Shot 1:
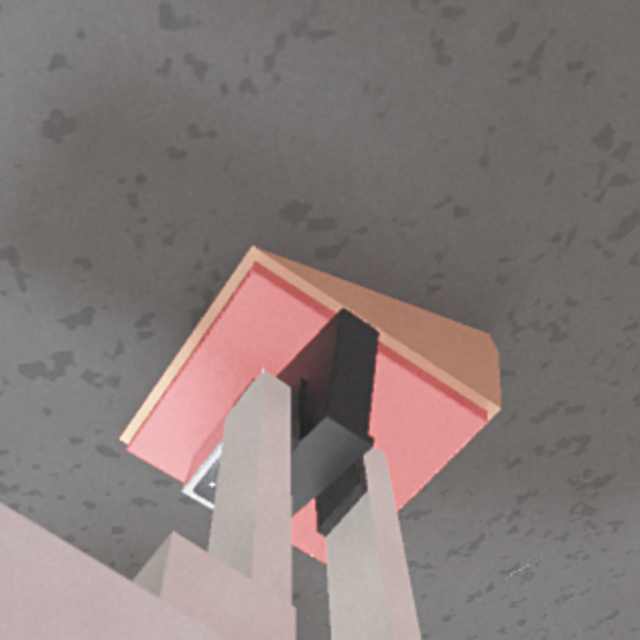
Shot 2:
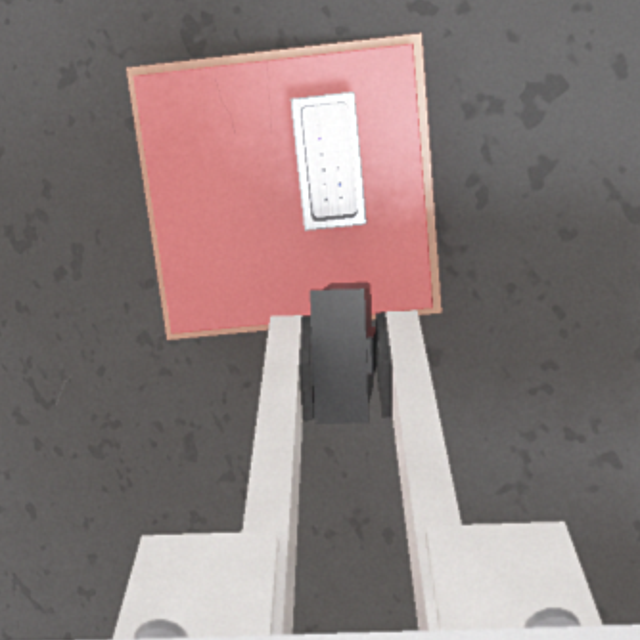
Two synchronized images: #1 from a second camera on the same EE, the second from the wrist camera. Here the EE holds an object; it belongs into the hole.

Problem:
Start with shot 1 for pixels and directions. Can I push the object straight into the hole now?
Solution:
No. Swing the object's tail end 6° closer to the camera, pivoting on its leading end. Roll it 3° counterclockwise, as seen from its tail end. Shift the object 11.3 mm left and 31.4 mm farther from the camera. Then push it straight in.
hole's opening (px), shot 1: [236, 469]
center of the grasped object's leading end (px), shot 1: [325, 355]
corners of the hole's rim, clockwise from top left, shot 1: [244, 423], [284, 446], [228, 513], [190, 491]
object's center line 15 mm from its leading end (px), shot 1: [316, 410]
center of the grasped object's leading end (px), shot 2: [350, 335]
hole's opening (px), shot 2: [329, 162]
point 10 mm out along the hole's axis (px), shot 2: [328, 164]
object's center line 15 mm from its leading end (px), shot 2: [345, 345]
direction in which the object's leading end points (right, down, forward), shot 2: [0.10, -0.18, 0.98]
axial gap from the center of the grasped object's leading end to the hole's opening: 1.2 mm
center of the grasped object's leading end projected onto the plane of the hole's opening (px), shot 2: [350, 334]
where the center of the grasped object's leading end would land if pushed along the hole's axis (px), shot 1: [326, 352]

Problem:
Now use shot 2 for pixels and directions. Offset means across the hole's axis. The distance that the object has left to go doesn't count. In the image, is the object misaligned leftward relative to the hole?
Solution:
No
